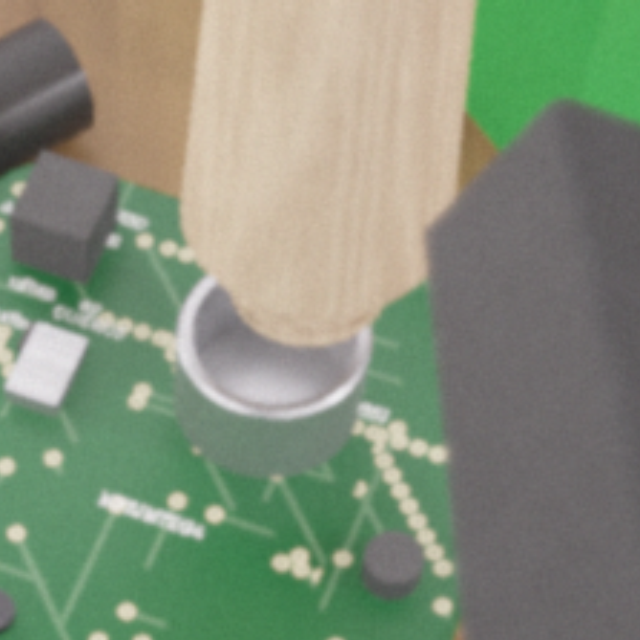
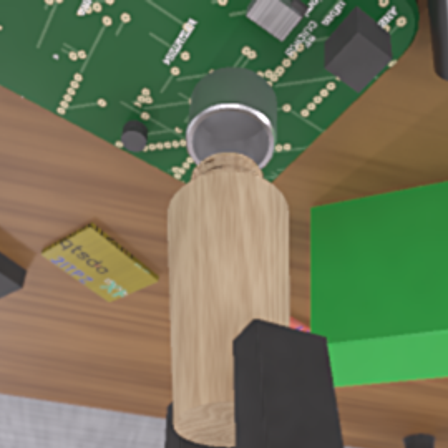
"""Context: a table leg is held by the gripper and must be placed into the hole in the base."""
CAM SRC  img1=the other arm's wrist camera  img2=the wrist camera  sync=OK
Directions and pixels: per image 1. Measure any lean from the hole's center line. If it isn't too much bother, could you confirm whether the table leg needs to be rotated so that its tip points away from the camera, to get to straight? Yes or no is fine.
Yes
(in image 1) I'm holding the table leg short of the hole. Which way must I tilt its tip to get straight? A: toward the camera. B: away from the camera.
B
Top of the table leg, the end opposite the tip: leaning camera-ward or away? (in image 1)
Away
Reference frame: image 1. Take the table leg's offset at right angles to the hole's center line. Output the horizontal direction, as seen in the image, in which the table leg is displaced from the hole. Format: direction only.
right
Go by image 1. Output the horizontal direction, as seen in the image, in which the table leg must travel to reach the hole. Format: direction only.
left
